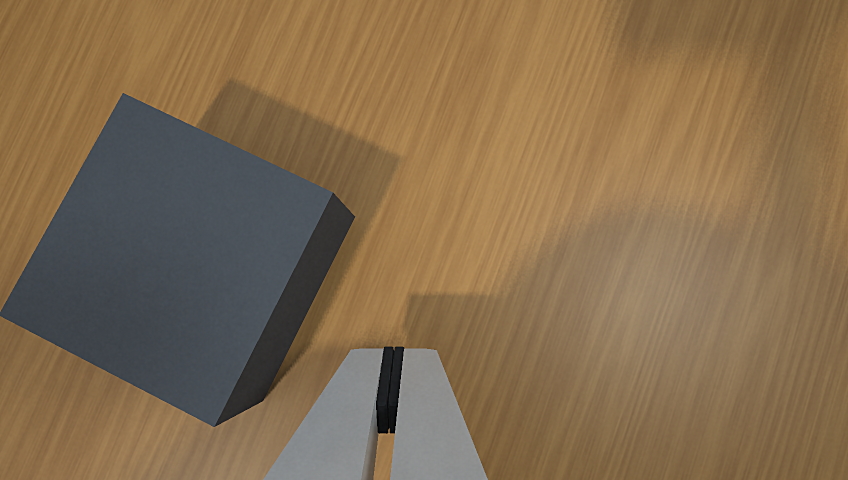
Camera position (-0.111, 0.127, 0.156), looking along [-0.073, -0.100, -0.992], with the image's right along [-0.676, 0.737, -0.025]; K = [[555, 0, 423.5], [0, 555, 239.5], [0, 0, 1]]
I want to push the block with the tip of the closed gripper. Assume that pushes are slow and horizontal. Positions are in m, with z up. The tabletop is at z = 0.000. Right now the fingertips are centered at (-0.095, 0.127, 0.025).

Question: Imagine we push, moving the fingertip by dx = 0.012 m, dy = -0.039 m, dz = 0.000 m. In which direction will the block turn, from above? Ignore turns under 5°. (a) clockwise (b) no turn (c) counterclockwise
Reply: b

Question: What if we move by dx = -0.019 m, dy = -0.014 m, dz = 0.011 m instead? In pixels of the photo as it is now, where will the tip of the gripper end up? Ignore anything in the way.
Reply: (406, 255)

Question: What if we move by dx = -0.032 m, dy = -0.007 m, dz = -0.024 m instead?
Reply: (461, 248)

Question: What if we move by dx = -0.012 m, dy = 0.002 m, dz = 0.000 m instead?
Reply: (436, 328)
